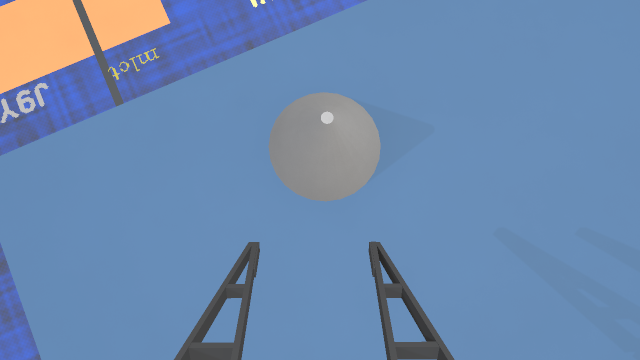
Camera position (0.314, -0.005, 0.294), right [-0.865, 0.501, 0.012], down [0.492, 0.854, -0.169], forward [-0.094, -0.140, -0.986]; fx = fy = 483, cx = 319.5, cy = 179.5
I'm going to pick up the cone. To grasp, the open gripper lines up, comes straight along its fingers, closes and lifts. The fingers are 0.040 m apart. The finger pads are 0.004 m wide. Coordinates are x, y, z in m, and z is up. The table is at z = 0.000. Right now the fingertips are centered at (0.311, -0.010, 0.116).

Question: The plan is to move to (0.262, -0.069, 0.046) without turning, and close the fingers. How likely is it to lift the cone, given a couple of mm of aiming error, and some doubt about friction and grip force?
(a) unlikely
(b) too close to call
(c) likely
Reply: a

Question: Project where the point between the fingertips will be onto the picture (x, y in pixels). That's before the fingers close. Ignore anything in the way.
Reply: (337, 108)

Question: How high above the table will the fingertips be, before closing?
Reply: 0.046 m

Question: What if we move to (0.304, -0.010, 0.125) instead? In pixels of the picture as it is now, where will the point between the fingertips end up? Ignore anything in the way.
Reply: (331, 235)

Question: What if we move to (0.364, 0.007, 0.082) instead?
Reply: (224, 348)

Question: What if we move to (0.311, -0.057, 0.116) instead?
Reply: (252, 138)

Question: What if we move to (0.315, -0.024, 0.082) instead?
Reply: (289, 225)
